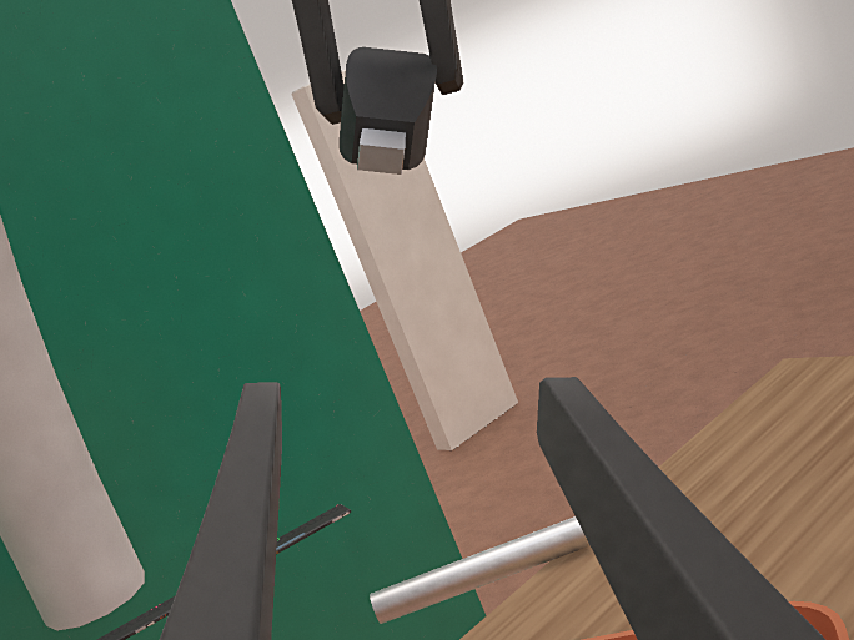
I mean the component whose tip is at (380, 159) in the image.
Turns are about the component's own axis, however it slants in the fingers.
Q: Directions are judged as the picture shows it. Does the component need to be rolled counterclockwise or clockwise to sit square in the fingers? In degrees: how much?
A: 22° counterclockwise
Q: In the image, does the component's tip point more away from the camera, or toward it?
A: Toward
